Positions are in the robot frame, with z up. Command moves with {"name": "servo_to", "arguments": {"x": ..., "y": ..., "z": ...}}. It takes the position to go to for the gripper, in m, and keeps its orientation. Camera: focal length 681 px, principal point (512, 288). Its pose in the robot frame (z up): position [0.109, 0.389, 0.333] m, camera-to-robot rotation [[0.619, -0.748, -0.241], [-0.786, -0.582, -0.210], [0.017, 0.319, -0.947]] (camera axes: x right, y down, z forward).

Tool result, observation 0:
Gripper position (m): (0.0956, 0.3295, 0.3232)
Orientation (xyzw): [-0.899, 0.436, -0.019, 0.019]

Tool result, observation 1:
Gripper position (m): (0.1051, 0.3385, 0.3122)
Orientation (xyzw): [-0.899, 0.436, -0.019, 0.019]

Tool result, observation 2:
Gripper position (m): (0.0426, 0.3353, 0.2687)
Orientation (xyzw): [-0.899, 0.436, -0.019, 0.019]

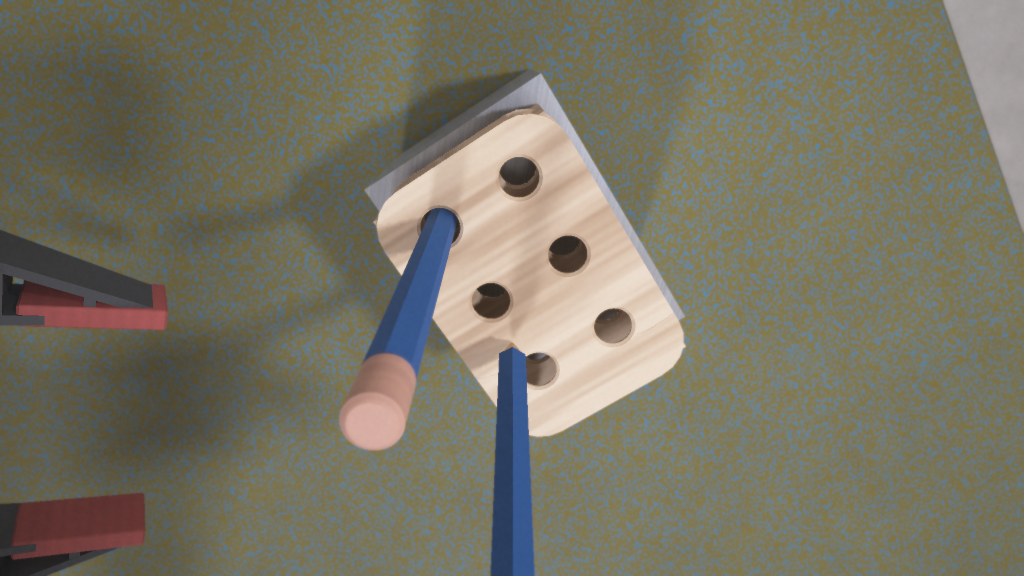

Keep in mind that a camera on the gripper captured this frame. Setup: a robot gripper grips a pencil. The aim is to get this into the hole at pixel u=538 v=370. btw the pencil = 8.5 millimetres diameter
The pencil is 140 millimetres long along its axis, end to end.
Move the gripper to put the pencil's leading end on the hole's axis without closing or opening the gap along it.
{"name": "servo_to", "arguments": {"x": 0.0399, "y": 0.3232, "z": 0.2687}}
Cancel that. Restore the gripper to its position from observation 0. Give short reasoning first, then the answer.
Now at (0.0426, 0.3353, 0.2687)
Move by (0.0530, -0.0058, 0.0545)
x: 0.0426 + 0.0530 = 0.0956
y: 0.3353 - 0.0058 = 0.3295
z: 0.2687 + 0.0545 = 0.3232
Answer: {"name": "servo_to", "arguments": {"x": 0.0956, "y": 0.3295, "z": 0.3232}}
